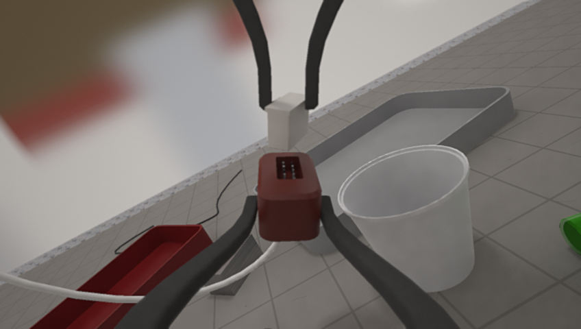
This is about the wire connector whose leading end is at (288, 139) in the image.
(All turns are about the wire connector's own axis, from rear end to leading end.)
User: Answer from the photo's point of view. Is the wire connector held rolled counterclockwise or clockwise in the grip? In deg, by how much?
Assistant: clockwise, 27.5°
